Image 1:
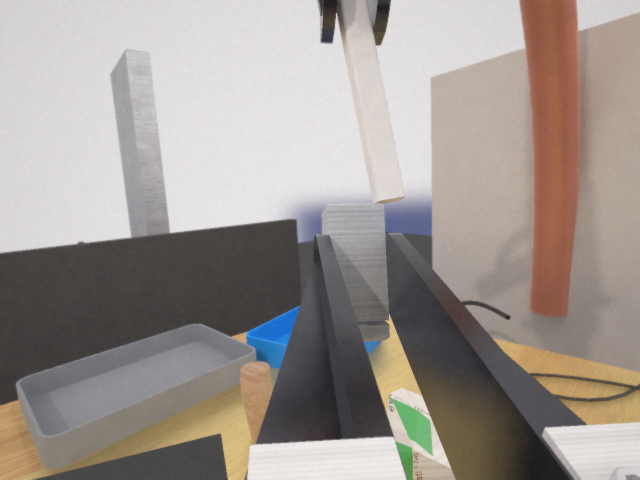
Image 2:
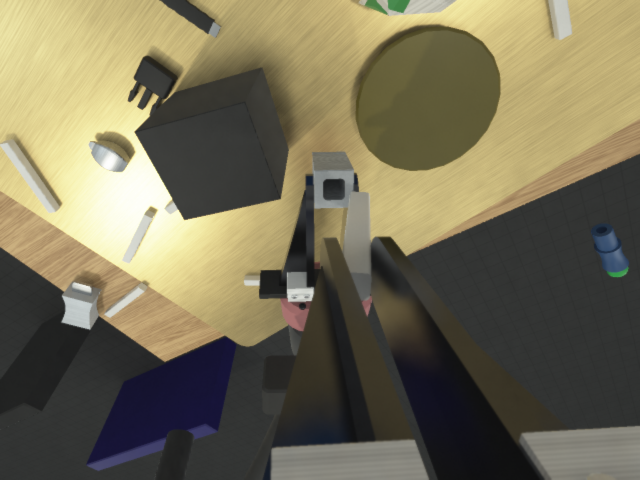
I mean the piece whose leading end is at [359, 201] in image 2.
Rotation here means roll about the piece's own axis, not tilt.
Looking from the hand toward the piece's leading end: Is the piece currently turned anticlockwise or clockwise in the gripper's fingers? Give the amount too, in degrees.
0°
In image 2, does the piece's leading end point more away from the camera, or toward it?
Away
